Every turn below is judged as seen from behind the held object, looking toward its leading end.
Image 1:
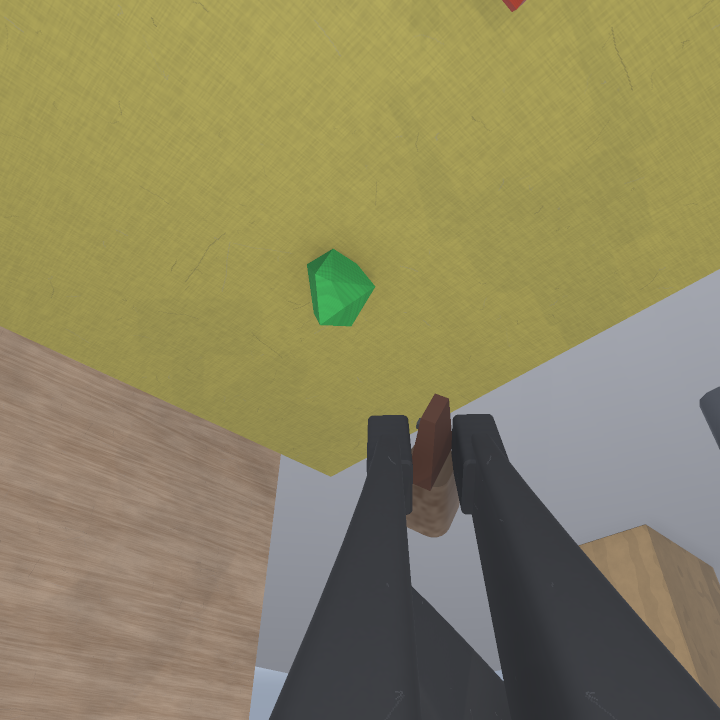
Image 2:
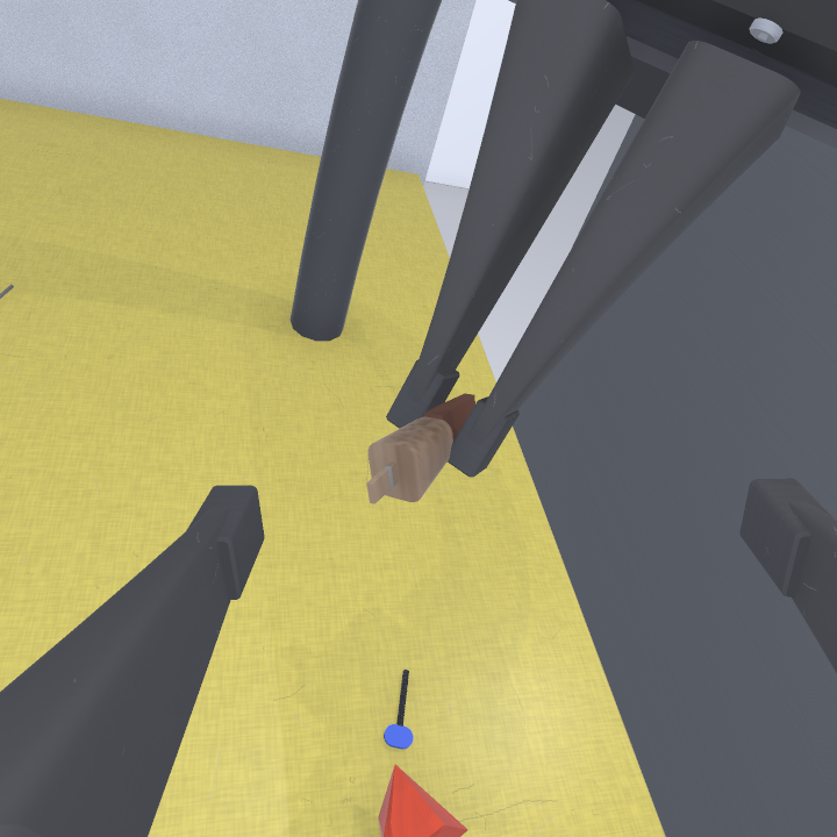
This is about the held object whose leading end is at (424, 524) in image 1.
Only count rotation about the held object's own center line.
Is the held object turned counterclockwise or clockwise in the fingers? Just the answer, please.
clockwise
